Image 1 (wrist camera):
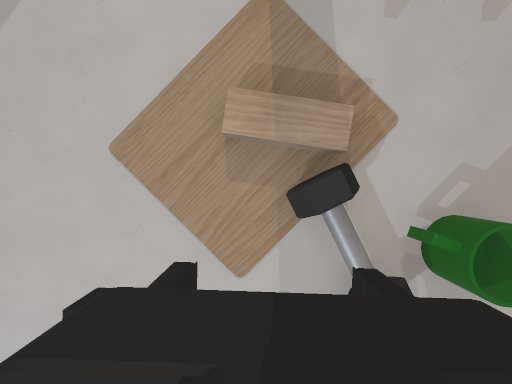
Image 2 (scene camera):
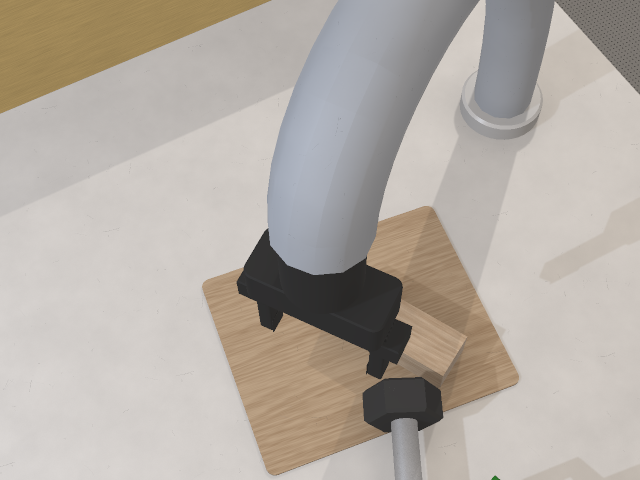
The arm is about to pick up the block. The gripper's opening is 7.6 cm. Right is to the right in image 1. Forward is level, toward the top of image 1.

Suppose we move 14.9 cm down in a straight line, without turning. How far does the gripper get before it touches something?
All the way
